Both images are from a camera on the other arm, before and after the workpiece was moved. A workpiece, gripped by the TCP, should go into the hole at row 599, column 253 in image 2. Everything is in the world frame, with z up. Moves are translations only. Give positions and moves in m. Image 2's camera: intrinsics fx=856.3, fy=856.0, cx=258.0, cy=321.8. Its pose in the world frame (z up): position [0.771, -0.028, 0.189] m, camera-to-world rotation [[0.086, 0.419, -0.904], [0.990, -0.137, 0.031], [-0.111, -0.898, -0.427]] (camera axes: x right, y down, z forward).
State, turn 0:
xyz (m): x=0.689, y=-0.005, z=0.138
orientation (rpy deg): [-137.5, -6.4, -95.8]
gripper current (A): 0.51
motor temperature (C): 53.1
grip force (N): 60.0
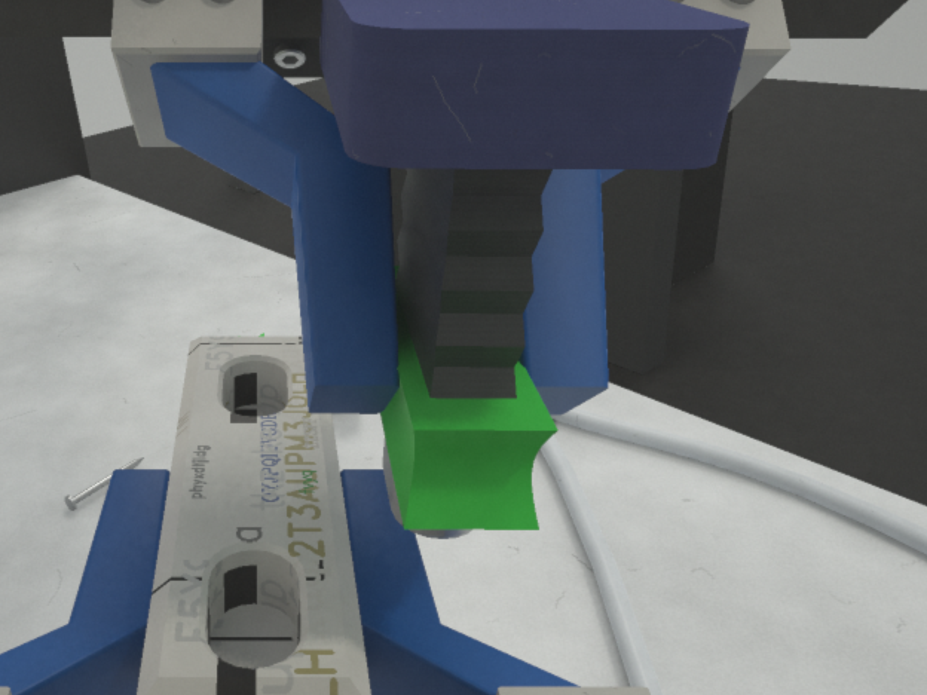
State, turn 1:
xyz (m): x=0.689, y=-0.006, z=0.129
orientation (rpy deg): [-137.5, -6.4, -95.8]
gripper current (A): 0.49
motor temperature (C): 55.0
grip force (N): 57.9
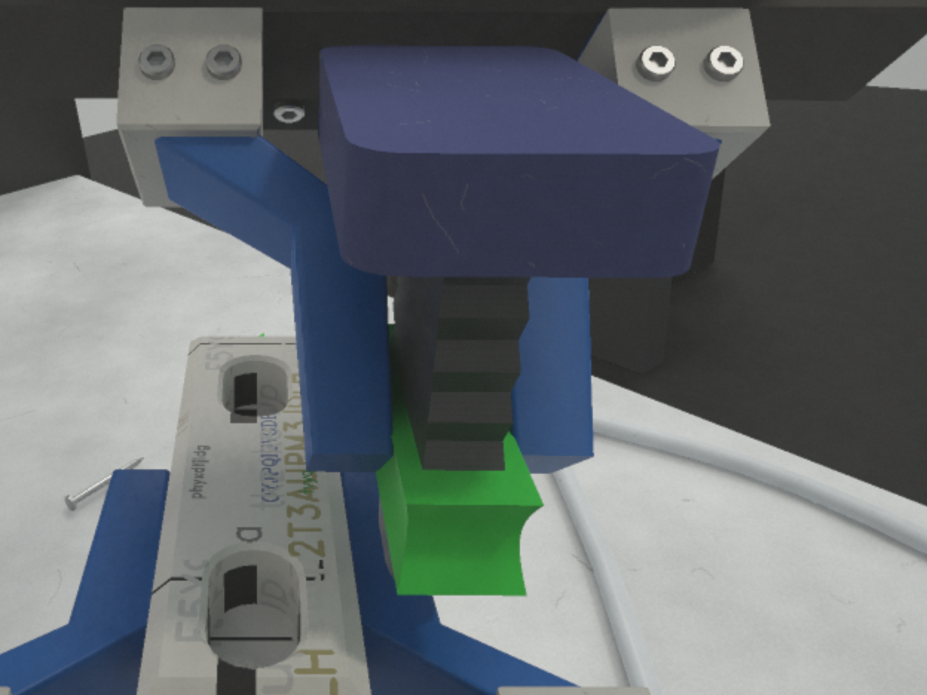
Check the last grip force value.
57.9 N

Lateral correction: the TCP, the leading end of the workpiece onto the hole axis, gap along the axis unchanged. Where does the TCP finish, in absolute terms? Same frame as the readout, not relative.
x=0.696, y=-0.028, z=0.131
